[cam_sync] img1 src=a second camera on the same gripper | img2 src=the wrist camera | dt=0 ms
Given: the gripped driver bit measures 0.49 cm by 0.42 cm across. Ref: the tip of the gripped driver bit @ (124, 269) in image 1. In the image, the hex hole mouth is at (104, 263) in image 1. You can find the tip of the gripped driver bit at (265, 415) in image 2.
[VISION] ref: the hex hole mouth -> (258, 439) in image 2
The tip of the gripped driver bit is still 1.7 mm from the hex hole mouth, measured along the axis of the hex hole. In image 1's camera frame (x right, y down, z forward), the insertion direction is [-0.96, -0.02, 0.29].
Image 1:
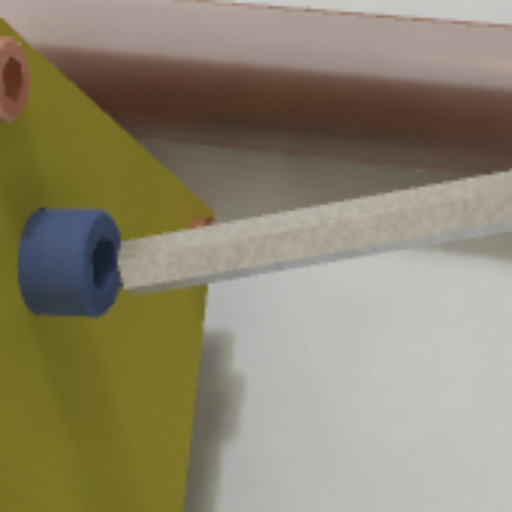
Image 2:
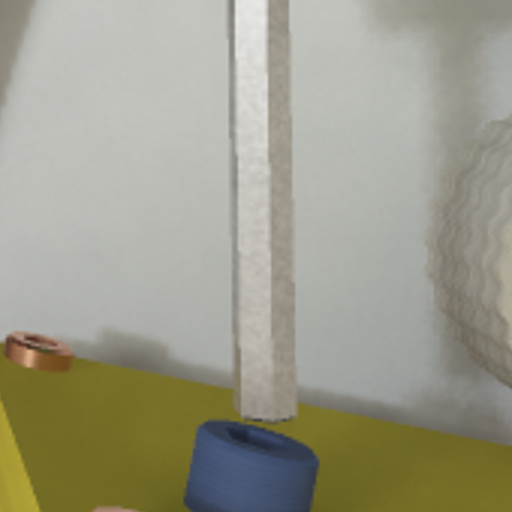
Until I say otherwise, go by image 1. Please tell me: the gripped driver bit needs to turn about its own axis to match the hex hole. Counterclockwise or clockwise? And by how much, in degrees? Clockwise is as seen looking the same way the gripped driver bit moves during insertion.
1° counterclockwise

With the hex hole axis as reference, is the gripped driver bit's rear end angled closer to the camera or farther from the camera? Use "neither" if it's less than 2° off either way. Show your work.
If it were straight, the gripped driver bit would be seen about 68° from end-on
It's seen about 71° from end-on
Its rear end leans 71 - 68 = 3° farther from the camera, so its tip points closer to the camera
So: farther

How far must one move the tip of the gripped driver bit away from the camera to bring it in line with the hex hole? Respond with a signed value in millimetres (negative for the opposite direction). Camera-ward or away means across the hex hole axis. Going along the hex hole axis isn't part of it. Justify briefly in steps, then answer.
Image 1: tip at (124, 269), hex hole at (104, 263)
Image 2: tip at (265, 415), hex hole at (258, 439)
Let g be the gap along the axis, d the offset away from image 1's camera, and s the offset downward in image 1
s ≈ 0.5 mm
In image 1 it looks 1.8 mm out along the axis: 0.92 g + 0.39 d = 1.8
In image 2 it looks 0.1 mm across the axis (right is positive): -0.52 d + 0.85 s = 0.1
Solving: g = 1.7 mm, d = 0.6 mm
So: -0.6

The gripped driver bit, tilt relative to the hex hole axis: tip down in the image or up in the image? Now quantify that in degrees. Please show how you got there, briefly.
Tip at (124, 269)
30 mm back along its center line: (471, 207)
If it were straight, that would be at (473, 280)
The difference has a component of 72.4 px up in the image
At about 12.44 px/mm, that's 72.4 / 12.44 = 5.8 mm
Its rear end leans asin(5.8 / 30) = 11° that way, so its tip points down in the image
So: 11° down

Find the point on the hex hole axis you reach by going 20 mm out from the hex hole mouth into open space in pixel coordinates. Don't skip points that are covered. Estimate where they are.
(330, 269)

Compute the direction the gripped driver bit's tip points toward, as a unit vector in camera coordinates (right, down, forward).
[-0.96, 0.18, 0.23]

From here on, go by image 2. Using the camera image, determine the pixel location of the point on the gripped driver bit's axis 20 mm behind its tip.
(260, 153)

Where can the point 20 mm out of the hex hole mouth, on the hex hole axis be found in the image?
(306, 180)

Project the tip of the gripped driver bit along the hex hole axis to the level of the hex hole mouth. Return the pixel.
(260, 438)

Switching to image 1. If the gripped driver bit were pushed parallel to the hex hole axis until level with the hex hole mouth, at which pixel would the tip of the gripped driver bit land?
(106, 269)

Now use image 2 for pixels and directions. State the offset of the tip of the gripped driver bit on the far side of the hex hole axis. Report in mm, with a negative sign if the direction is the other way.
0.7

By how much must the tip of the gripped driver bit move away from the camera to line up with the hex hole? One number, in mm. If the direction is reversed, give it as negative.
-0.7
